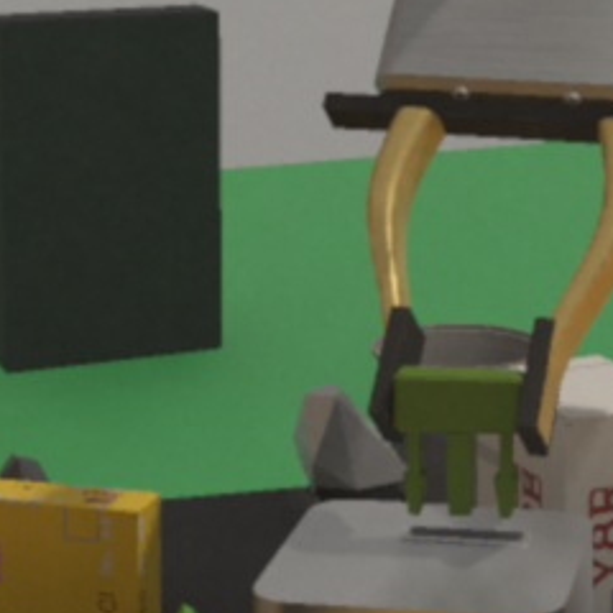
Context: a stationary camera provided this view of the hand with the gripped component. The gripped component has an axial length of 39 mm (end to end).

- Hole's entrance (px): (465, 533)
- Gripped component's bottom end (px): (461, 512)
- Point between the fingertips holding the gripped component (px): (457, 435)
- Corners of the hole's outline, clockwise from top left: (411, 525), (524, 532), (520, 541), (406, 535)
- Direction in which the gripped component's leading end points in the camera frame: [0.01, 1.00, 0.09]
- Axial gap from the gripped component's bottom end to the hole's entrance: 7 mm
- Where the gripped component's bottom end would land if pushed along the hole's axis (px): (461, 538)
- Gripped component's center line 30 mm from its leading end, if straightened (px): (461, 405)

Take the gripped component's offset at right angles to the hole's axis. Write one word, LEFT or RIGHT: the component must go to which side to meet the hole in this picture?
RIGHT

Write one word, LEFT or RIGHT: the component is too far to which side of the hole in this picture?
LEFT

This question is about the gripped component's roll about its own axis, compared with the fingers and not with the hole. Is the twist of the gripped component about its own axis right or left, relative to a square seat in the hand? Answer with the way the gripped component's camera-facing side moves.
Right

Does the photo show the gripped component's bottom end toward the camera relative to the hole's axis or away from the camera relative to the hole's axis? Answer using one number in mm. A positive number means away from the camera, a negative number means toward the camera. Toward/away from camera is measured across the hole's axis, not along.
-3

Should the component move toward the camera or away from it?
away
